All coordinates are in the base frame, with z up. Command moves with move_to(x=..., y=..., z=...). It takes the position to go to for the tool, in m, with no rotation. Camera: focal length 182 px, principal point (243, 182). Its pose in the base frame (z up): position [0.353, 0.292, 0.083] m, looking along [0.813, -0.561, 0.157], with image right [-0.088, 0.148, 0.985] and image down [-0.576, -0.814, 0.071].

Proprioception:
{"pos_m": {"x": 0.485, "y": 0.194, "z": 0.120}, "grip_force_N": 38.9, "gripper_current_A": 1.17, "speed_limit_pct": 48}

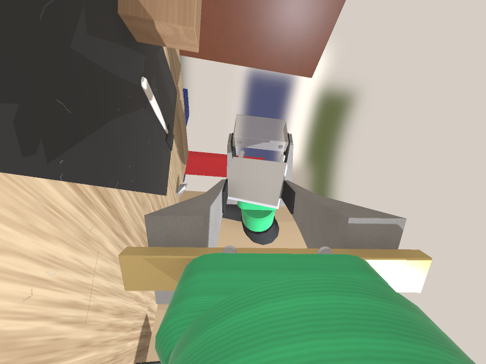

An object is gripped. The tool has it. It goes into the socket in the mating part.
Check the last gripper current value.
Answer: 1.17 A
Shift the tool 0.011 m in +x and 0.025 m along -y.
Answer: move_to(x=0.496, y=0.169, z=0.120)
